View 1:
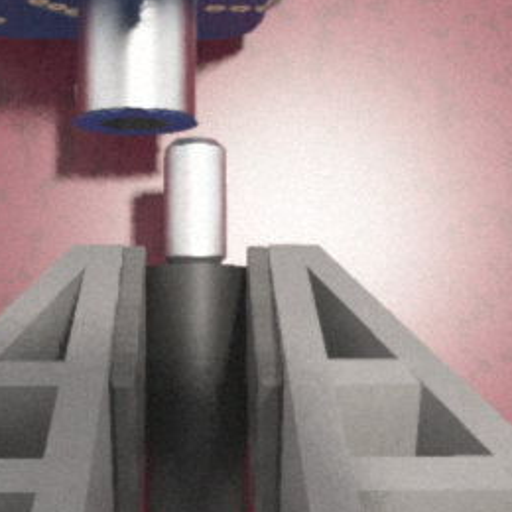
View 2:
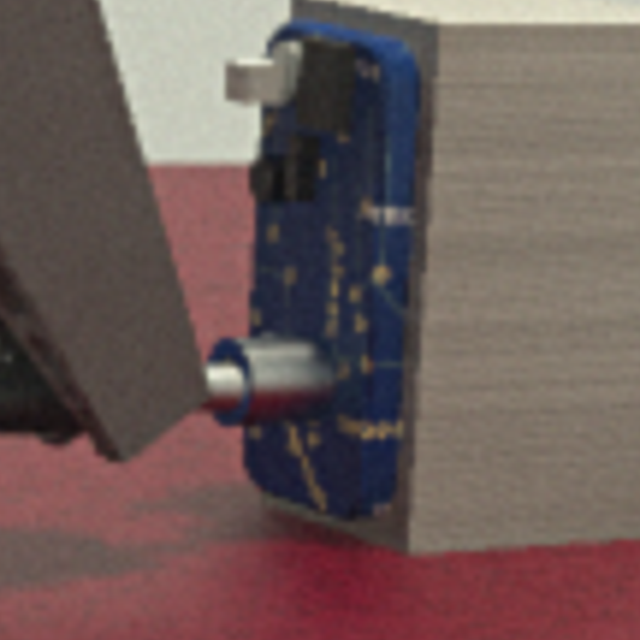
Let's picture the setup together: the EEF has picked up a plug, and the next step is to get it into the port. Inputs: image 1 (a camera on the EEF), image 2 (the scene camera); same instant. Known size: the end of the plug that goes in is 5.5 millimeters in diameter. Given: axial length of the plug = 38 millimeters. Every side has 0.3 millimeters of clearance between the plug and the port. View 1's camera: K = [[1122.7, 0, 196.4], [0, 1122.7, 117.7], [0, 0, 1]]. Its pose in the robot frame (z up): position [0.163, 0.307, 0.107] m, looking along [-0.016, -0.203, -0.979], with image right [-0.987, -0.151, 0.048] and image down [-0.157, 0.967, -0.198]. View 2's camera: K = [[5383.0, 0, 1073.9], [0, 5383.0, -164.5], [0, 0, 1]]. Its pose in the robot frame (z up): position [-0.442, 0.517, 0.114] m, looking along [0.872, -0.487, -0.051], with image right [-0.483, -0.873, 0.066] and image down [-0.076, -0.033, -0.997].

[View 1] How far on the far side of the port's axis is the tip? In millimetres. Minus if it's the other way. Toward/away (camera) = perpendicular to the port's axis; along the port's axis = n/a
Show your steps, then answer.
View 1: tip at [195, 141], port at [136, 123]
View 2: tip at [237, 386], port at [227, 382]
Let g be the gap along the axis, d the offset away from view 1's camera, and s the offset to the right in view 1
s ≈ 5.2 mm
In view 1 it looks 1.5 mm out along the axis: 0.98 g + 0.19 d - 0.01 s = 1.5
In view 2 it looks 0.6 mm across the axis (down is positive): 0.99 d + 0.16 s = 0.6
Solving: g = 1.6 mm, d = -0.2 mm
=> -0.2
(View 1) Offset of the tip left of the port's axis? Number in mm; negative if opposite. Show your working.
Tip at [195, 141], port at [136, 123]
Gap along the axis ≈ 1.6 mm
Pushed straight in, it lands at [195, 123]
Its miss has a component of 59.1 px right
Scale that way ≈ 11.33 px/mm
Offset = 59.1 / 11.33 = 5.2 mm
=> -5.2
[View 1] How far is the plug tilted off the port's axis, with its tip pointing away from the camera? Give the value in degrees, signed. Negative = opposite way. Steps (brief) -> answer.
If it were straight, the plug would be seen about 80° from end-on
It's seen about 80° from end-on
Its tail end leans 80 - 80 = 0°
=> 0
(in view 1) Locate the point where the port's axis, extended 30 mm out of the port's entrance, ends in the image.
[133, 478]
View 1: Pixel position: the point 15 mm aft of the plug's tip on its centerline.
[196, 314]
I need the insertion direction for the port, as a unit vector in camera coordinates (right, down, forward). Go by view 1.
[0.00, -0.98, 0.20]
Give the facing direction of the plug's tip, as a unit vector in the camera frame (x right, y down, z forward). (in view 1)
[0.00, -0.98, 0.20]
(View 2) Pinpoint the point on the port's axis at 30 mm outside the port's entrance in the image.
[0, 392]
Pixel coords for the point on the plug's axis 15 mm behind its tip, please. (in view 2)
[124, 392]
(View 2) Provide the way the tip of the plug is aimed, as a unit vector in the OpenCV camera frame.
[0.79, 0.02, 0.62]
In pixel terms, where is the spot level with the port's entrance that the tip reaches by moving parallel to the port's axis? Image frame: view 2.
[249, 386]
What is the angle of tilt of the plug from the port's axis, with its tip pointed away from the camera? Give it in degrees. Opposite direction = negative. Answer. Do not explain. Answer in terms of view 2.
0
